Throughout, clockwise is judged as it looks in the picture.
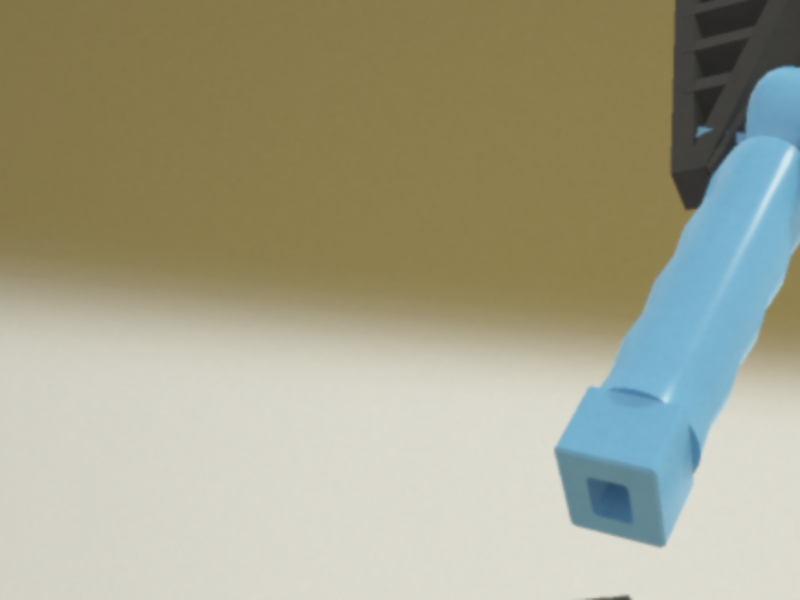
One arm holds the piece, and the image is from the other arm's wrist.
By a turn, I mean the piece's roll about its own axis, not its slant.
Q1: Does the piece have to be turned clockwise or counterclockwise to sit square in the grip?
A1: Counterclockwise
